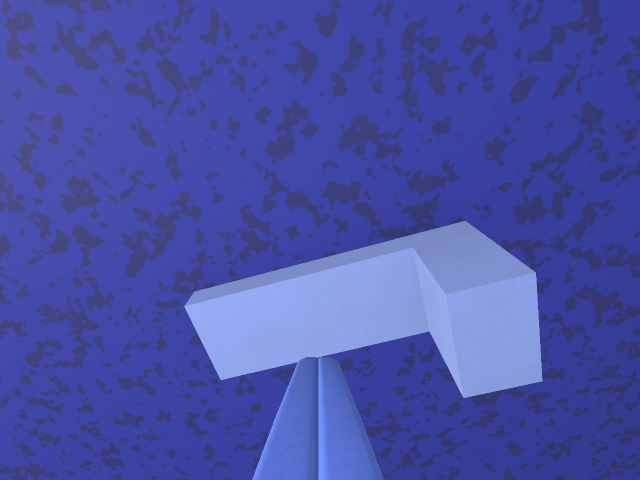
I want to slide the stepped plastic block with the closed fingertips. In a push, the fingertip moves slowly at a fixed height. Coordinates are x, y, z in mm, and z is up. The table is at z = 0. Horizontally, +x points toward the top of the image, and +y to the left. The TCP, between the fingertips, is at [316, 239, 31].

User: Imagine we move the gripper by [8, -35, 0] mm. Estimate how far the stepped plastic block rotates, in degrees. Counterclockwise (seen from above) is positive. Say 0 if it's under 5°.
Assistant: 0

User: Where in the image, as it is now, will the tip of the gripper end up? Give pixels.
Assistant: [460, 339]

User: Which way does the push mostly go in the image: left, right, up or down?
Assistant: right

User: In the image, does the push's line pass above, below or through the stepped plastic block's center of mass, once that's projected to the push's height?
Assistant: Through it

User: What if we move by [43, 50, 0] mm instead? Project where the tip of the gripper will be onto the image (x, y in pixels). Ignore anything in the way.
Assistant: [76, 203]

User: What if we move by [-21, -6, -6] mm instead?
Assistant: [337, 410]
